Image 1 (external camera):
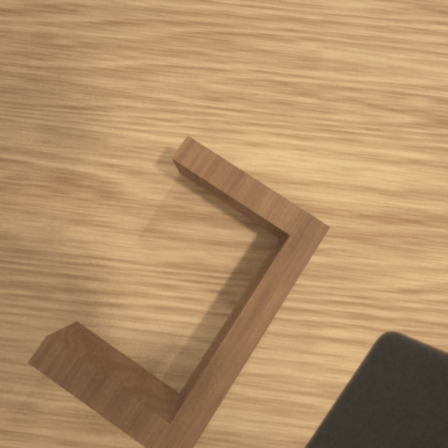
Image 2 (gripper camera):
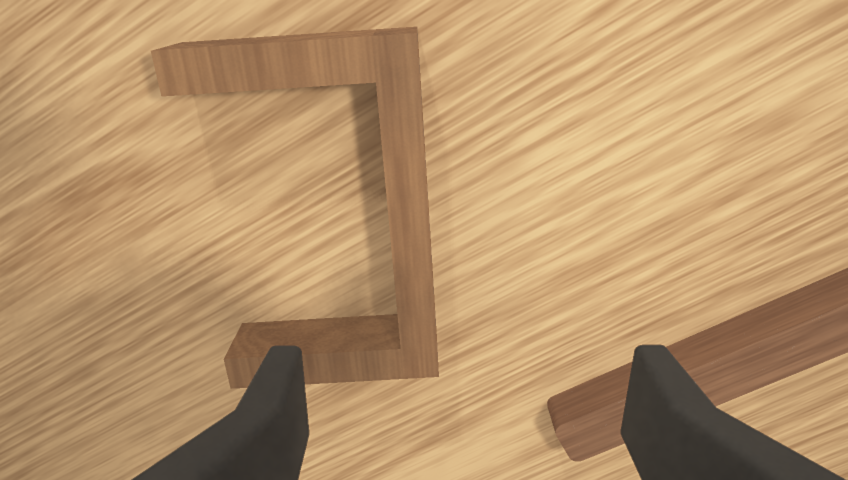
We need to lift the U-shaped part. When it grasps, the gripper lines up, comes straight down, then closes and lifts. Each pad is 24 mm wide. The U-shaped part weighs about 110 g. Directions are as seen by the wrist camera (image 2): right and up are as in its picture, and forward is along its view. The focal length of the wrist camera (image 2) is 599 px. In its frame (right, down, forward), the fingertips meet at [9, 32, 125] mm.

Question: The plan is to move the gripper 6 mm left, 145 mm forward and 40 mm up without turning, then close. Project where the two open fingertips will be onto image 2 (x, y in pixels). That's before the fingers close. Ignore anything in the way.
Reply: [356, 223] and [504, 223]

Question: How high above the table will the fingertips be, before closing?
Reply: 24 mm

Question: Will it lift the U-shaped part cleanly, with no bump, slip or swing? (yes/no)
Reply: yes

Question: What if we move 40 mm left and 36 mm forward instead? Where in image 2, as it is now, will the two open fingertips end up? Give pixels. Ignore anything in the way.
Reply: [183, 358] and [432, 358]

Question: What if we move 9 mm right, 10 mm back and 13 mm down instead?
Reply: [341, 472] and [689, 470]
